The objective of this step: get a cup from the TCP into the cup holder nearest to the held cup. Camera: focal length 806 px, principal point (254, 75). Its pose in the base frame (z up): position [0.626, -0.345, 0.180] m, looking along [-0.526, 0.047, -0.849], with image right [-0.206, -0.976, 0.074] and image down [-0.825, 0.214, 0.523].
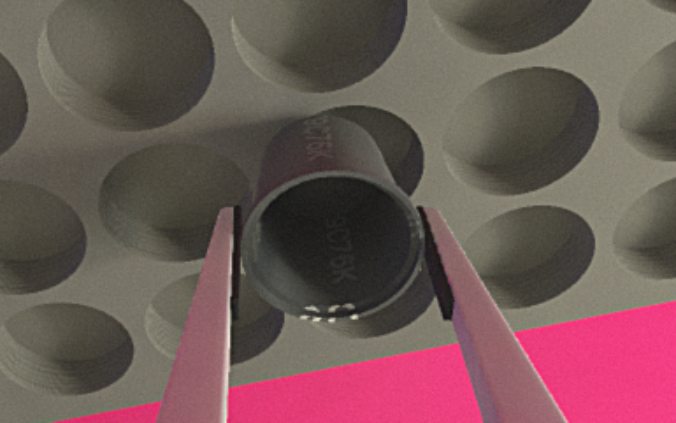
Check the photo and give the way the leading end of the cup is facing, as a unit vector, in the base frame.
[-0.13, -0.05, -0.99]
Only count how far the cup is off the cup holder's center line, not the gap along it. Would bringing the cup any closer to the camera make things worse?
Yes
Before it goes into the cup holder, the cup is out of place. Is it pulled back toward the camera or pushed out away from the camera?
Pulled back
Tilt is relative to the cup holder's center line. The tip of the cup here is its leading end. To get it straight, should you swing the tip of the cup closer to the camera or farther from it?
closer
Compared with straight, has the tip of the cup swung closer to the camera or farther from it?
farther
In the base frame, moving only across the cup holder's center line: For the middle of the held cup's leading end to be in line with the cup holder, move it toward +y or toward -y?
-y
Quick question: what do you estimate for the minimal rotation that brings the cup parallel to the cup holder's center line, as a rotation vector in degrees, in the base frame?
[3, -8, 0]
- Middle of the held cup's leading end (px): (321, 169)
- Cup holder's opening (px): (347, 170)
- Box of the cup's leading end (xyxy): [260, 115, 381, 219]
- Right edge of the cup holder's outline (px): (423, 151)
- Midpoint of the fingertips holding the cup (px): (328, 214)
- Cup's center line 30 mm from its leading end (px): (332, 246)
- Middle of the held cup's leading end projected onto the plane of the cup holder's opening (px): (318, 159)
